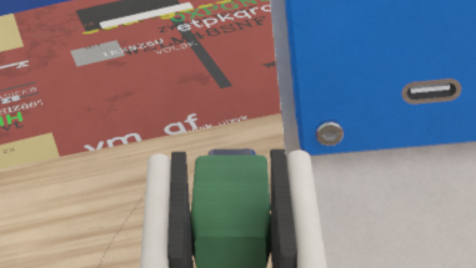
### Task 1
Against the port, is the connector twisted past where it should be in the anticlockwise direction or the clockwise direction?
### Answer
clockwise
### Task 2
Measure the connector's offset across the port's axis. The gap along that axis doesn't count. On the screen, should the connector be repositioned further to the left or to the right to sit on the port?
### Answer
It should be repositioned further to the right.
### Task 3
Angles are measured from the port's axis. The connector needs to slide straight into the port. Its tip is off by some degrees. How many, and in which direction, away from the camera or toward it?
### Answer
5 degrees, away from the camera.
